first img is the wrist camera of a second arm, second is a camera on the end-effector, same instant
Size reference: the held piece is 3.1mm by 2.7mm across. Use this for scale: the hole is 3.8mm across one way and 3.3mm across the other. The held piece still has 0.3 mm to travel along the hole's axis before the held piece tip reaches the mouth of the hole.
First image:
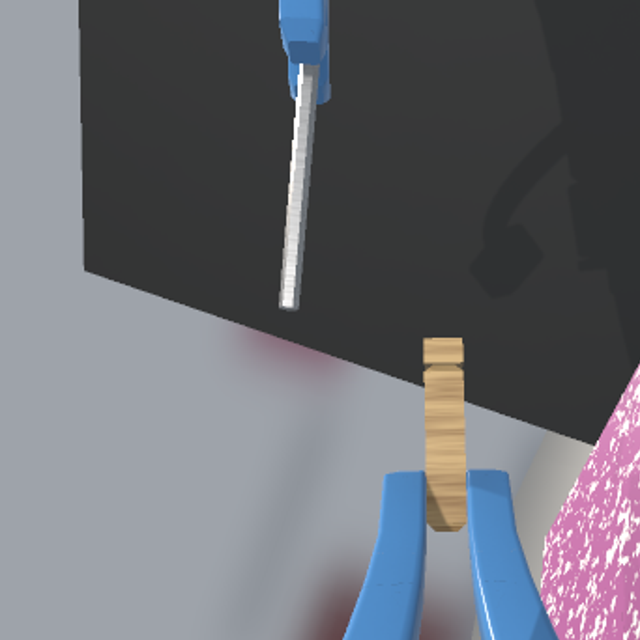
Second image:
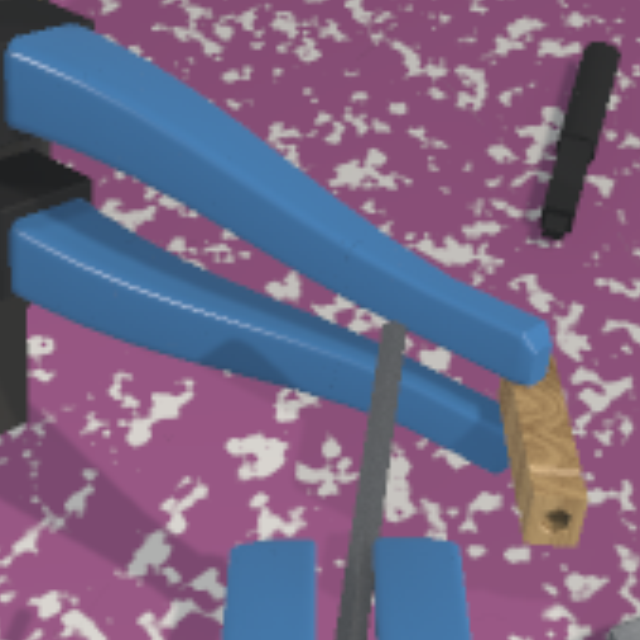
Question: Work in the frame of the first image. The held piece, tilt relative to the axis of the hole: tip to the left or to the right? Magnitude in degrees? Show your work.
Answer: Tip at (288, 309)
30 mm back along its center line: (304, 124)
If it were straight, that would be at (288, 132)
The difference has a component of 18.2 px to the right
At about 6.23 px/mm, that's 18.2 / 6.23 = 2.9 mm
Its back end leans asin(2.9 / 30) = 6° that way, so its tip points to the left
Final answer: Left, 6 degrees
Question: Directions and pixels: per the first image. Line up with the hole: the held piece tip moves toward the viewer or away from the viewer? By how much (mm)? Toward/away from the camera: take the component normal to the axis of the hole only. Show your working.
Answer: The first image: tip at (288, 309), hole at (443, 342)
The second image: tip at (394, 330), hole at (555, 521)
Let g be the gap along the axis, d the offset away from the first image's camera, and s the offset to the right in the first image
s ≈ -26.9 mm
In the first image it looks 5.8 mm out along the axis: 0.97 g - 0.23 d - 0.02 s = 5.8
In the second image it looks -13.3 mm across the axis (right is positive): 0.97 d - 0.25 s = -13.3
Solving: g = 0.5 mm, d = -20.6 mm
Final answer: Away, 20.6 mm
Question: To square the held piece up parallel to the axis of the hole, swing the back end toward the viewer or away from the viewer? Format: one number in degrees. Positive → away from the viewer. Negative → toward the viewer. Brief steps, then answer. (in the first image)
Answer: Tip at (288, 309)
30 mm back along its center line: (304, 124)
If it were straight, that would be at (288, 132)
The difference has a component of 11.2 px toward the viewer
At about 3.31 px/mm, that's 11.2 / 3.31 = 3.4 mm
Its back end leans asin(3.4 / 30) = 7° that way, so its tip points away from the viewer
Final answer: 7
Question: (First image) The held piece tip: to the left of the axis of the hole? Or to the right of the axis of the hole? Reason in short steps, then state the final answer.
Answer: Tip at (288, 309), hole at (443, 342)
Gap along the axis ≈ 0.3 mm
Pushed straight in, it lands at (288, 311)
Its miss has a component of 152.8 px to the left
Scale that way ≈ 5.68 px/mm
Offset = 152.8 / 5.68 = 26.9 mm
Final answer: Left
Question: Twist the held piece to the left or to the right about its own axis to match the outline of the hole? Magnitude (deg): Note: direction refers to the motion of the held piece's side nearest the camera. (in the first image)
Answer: Unclear from this view: somewhere between 32 degrees left and 4 degrees right. A closer look or another angle would help.
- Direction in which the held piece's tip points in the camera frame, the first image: [-0.09, 1.00, 0.00]
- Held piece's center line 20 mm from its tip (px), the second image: (378, 443)
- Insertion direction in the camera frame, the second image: [-0.01, -0.59, 0.81]
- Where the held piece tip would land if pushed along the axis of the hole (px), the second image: (394, 329)
